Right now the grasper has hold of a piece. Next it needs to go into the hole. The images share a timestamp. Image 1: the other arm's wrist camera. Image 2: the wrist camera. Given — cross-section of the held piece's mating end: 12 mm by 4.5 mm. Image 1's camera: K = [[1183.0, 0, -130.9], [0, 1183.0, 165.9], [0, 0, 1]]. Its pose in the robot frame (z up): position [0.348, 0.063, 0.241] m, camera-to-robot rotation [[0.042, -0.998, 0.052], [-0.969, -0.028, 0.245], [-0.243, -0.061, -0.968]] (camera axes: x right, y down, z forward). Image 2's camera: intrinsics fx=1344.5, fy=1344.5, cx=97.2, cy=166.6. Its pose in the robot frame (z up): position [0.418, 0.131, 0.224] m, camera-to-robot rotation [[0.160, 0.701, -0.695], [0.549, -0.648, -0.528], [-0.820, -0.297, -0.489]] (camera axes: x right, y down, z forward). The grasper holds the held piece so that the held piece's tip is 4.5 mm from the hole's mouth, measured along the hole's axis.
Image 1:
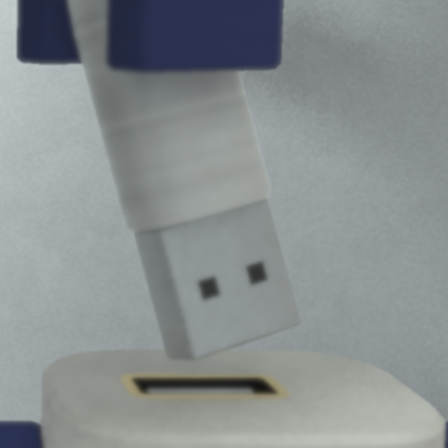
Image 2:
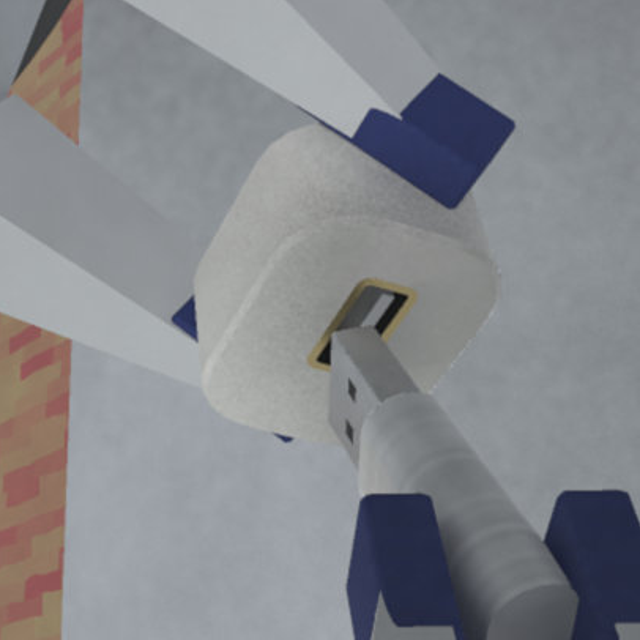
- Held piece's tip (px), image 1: [234, 341]
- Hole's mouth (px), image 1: [203, 386]
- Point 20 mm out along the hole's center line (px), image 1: [210, 172]
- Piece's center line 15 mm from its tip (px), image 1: [191, 182]
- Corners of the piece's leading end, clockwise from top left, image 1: [166, 359], [271, 324], [302, 324], [194, 361]
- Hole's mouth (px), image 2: [361, 329]
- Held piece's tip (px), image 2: [349, 373]
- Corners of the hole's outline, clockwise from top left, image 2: [367, 283], [410, 295], [355, 372], [314, 361]
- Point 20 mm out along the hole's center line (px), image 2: [393, 482]
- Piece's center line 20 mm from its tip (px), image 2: [435, 502]
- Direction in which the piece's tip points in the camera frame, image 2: [-0.24, -0.46, 0.85]
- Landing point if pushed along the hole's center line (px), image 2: [343, 342]
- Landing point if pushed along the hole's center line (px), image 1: [232, 389]
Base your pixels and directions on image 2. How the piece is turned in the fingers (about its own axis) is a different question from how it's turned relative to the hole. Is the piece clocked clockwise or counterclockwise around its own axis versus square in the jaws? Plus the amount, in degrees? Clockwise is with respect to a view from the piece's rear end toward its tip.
Counterclockwise, 1°
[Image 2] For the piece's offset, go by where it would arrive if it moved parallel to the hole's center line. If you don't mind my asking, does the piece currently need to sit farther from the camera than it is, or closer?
closer
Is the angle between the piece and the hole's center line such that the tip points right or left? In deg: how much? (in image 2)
Left, 16°
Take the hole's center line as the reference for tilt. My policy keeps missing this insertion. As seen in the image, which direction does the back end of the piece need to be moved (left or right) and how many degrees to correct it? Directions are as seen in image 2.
Left, 16 degrees
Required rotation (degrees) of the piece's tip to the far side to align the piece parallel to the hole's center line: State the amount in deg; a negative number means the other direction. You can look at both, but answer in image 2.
-7
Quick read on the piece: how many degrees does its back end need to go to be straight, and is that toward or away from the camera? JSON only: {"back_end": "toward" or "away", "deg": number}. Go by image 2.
{"back_end": "away", "deg": 7}
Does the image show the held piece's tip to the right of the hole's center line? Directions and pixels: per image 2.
No
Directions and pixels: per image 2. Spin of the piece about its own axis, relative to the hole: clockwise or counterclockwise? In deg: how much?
Counterclockwise, 21°
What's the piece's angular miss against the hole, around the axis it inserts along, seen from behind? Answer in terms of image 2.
21 degrees counterclockwise
